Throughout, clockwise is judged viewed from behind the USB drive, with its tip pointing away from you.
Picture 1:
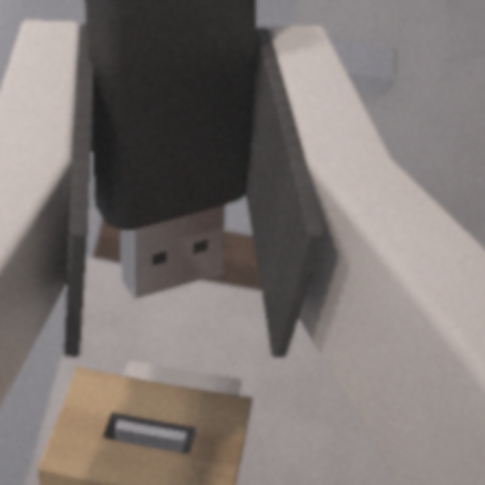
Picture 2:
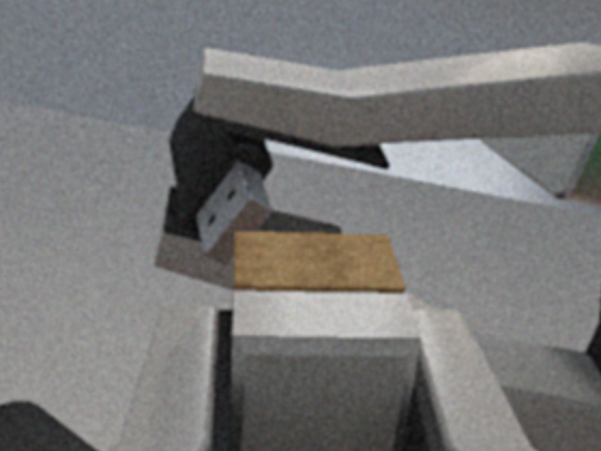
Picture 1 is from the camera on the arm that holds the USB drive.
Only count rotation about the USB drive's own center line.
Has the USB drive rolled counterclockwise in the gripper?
yes
